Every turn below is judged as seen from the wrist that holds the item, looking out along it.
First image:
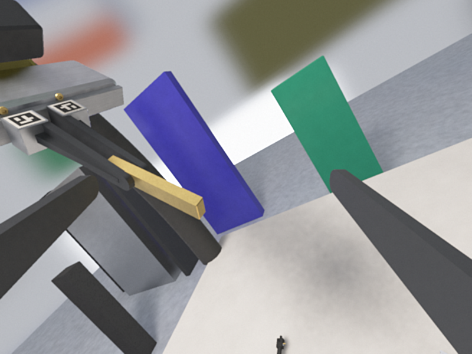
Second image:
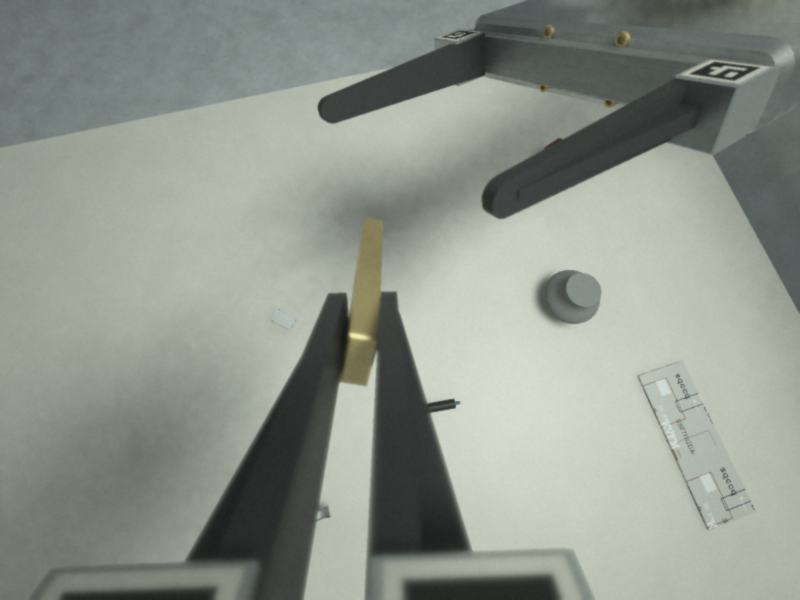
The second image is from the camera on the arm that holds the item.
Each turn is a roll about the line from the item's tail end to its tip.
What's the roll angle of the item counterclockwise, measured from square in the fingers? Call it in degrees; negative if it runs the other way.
-14

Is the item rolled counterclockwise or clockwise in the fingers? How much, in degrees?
Clockwise, 14°
